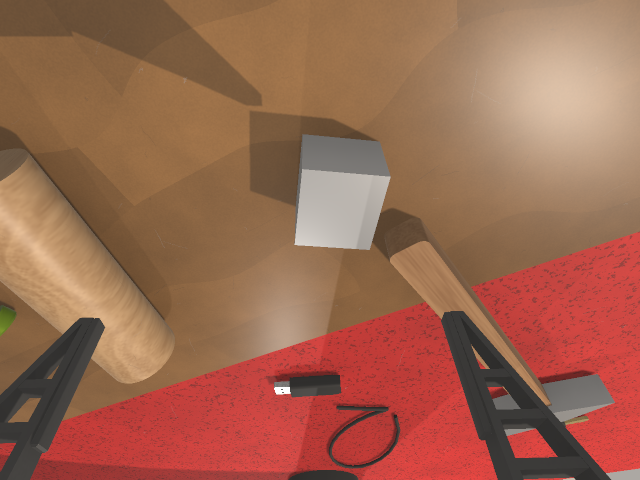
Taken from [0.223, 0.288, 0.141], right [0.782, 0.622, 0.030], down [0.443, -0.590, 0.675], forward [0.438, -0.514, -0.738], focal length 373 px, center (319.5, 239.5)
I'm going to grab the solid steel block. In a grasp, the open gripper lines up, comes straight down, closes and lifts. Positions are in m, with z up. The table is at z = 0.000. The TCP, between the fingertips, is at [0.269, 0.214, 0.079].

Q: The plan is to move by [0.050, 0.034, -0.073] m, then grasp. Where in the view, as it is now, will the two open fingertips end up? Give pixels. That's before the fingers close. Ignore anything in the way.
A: [316, 182] and [530, 180]

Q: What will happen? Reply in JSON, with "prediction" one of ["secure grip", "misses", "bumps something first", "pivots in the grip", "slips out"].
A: {"prediction": "bumps something first"}

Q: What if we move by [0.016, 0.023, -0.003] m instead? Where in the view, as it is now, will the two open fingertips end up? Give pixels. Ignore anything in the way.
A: [198, 290] and [542, 285]

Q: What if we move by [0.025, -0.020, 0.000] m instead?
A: [160, 377] and [441, 370]

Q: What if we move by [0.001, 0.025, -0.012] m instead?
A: [155, 239] and [506, 235]

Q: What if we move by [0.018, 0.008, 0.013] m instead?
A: [163, 372] and [520, 364]

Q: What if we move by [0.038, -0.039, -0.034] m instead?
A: [195, 328] and [407, 324]

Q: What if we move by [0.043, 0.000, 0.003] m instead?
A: [239, 375] and [528, 369]

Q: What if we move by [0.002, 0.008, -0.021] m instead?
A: [146, 253] and [448, 249]
